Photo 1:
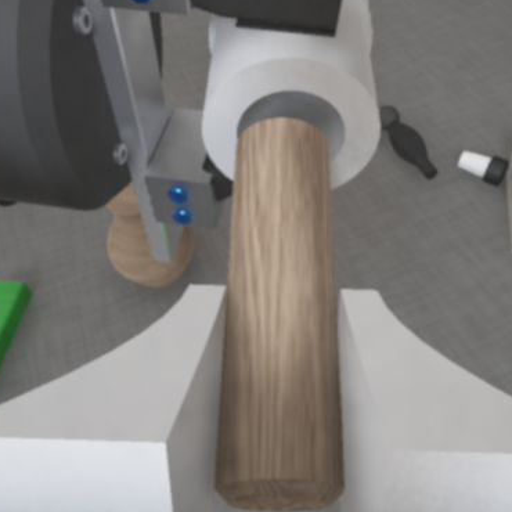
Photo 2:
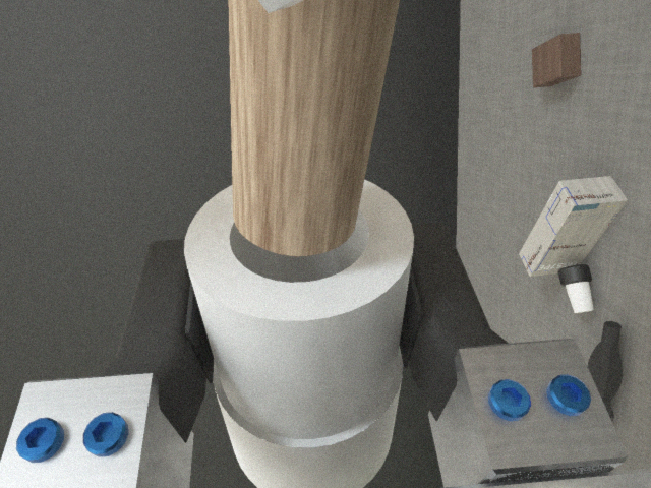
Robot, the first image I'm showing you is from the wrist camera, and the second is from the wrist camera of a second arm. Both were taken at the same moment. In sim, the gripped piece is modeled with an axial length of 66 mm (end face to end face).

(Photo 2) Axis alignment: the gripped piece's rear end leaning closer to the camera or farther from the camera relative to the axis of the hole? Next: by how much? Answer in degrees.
0°
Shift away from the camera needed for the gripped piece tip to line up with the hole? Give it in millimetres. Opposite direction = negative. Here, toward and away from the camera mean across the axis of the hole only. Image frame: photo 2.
1.7
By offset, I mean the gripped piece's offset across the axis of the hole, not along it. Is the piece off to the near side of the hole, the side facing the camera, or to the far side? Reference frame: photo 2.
near
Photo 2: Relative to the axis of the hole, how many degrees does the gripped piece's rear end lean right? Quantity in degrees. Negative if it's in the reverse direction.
7
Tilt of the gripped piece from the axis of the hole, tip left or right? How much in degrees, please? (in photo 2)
left, 7°
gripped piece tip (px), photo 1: (282, 143)
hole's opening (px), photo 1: (290, 136)
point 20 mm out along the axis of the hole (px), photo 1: (291, 209)
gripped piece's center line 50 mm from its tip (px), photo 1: (280, 392)
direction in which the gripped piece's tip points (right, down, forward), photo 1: [0.01, -0.86, 0.52]
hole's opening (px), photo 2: (299, 231)
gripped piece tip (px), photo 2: (294, 224)
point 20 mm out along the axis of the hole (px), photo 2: (291, 115)
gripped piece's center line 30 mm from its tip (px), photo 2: (312, 15)
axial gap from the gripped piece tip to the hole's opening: 3.0 mm
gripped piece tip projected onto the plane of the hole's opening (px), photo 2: (295, 239)
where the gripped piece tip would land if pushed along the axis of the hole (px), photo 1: (282, 133)
